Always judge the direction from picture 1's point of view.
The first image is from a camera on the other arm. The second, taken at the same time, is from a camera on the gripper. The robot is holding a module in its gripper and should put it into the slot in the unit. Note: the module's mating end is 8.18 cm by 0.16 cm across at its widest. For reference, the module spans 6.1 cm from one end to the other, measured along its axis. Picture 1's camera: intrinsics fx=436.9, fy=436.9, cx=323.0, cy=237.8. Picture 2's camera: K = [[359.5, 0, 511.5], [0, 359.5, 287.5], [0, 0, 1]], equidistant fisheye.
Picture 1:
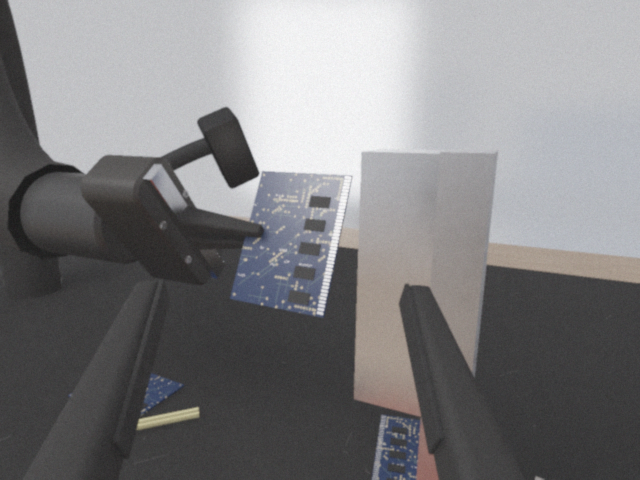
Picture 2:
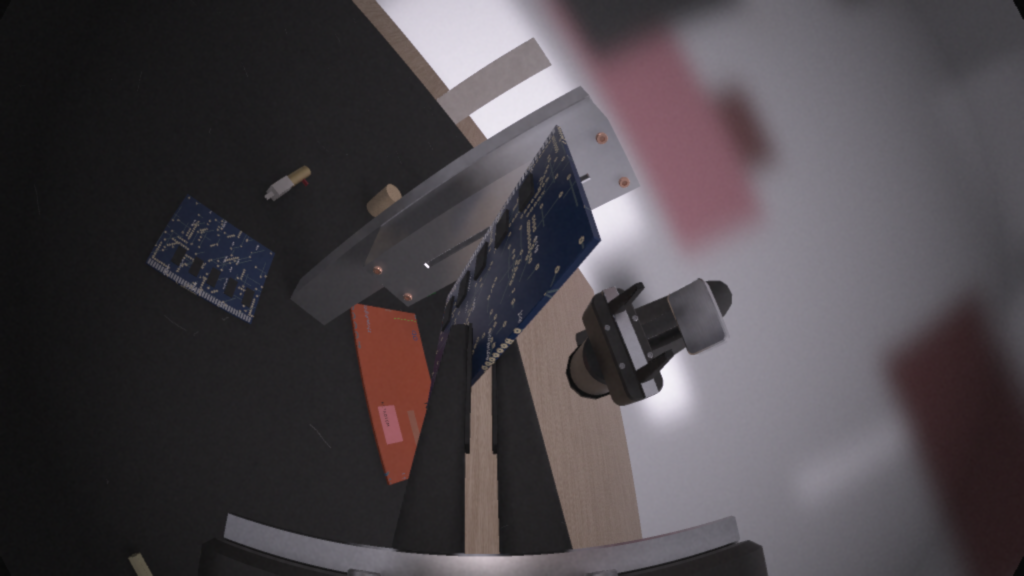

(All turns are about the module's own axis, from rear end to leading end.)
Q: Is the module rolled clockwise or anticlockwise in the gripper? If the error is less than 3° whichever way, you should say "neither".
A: Anticlockwise

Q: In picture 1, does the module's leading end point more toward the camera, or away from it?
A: Toward
